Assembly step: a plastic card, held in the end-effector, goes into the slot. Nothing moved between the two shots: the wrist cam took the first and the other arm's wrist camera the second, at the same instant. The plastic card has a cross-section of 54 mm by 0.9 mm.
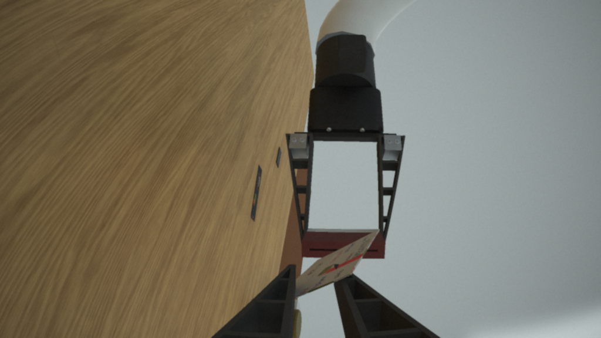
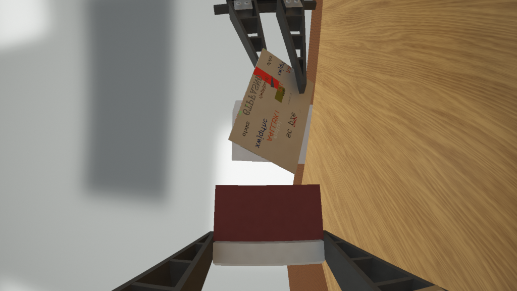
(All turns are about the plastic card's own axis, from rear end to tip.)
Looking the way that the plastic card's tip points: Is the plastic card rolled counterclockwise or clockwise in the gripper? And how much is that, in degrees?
counterclockwise, 32 degrees
